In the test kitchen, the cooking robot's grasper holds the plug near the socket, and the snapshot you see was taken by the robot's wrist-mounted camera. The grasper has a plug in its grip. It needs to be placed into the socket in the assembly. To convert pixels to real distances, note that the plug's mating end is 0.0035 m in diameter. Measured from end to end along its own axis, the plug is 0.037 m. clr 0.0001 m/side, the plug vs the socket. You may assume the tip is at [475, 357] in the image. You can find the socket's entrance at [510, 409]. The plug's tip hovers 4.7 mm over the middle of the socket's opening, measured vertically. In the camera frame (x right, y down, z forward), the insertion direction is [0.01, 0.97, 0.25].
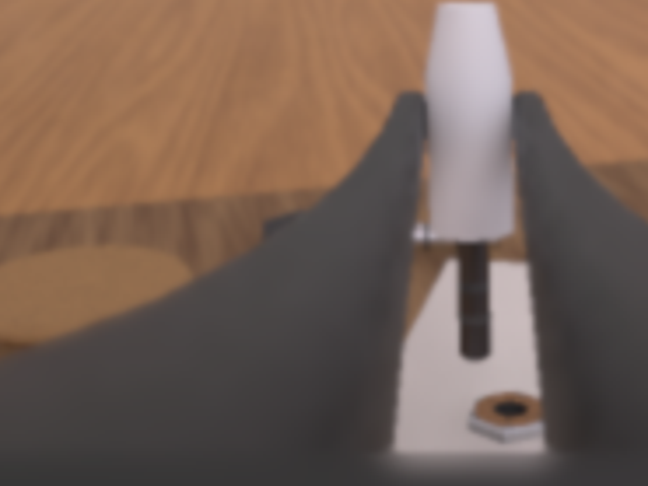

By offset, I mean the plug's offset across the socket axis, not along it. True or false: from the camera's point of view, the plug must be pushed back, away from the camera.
False
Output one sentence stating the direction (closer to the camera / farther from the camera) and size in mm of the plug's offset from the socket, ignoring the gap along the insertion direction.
The plug is 2.6 mm farther from the camera.
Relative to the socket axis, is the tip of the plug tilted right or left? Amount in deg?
1° right
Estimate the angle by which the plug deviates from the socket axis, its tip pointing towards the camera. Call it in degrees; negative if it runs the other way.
5
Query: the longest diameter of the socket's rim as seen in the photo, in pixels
36
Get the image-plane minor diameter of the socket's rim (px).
17
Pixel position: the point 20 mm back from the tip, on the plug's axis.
[470, 173]
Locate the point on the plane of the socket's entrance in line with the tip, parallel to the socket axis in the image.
[476, 397]
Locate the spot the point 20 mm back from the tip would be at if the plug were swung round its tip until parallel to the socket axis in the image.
[474, 177]
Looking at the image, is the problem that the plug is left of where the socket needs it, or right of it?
It's left of it.
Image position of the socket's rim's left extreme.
[492, 409]
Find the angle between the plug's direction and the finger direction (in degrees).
96
